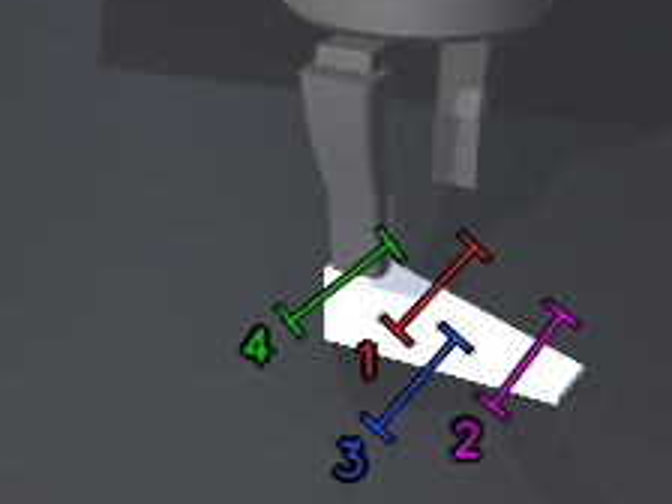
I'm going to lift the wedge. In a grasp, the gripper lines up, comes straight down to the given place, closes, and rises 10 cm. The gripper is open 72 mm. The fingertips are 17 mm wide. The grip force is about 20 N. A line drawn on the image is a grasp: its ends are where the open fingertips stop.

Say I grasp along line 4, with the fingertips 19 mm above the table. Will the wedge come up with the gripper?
Yes
